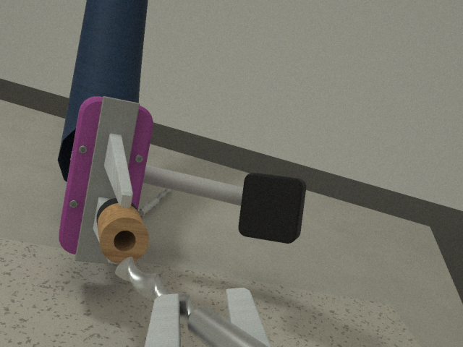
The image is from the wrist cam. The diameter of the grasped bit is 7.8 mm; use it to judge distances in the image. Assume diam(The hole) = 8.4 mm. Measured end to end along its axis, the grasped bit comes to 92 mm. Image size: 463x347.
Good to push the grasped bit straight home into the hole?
No. Tilt the grasped bit's rear end 16.9° left, pivoting on its leading end. Move the grasped bit 2.6 mm right. Then guide it straight in.
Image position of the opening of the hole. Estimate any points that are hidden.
(124, 241)
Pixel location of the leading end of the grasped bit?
(124, 265)
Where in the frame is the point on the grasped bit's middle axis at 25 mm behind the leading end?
(155, 288)
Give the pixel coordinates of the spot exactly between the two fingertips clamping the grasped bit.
(202, 296)
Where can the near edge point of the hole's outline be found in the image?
(122, 231)
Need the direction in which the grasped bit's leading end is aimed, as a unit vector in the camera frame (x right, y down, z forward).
[-0.55, -0.11, 0.82]
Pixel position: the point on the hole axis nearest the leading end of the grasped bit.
(131, 263)
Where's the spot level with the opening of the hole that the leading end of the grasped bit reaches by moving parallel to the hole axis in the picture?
(118, 243)
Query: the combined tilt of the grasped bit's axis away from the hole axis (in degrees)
17.0
